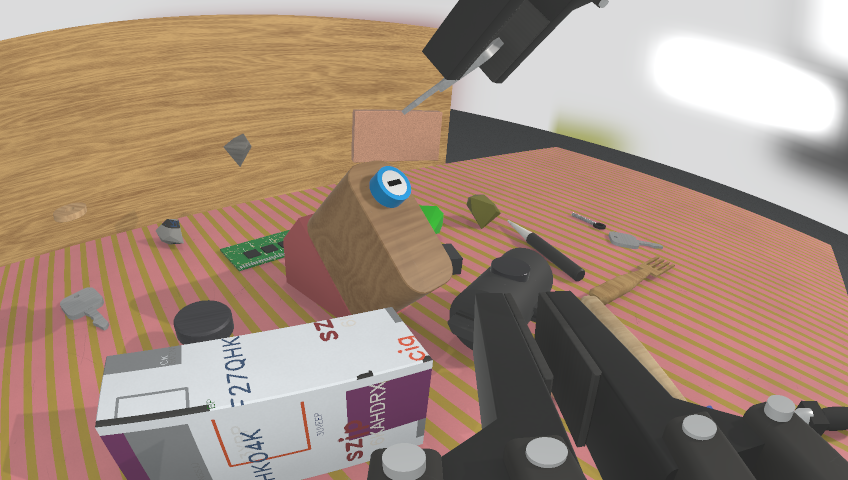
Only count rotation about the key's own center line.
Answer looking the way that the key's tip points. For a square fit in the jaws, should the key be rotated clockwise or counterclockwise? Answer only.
Clockwise

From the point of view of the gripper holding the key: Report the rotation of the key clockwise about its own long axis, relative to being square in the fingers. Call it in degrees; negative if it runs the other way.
-26
